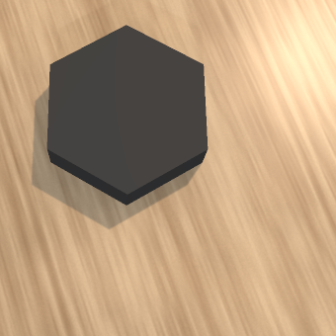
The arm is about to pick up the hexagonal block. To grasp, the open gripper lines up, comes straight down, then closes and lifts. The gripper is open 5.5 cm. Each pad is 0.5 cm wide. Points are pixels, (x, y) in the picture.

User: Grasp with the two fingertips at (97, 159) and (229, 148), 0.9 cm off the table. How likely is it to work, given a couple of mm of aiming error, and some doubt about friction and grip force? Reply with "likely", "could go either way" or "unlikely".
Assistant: unlikely
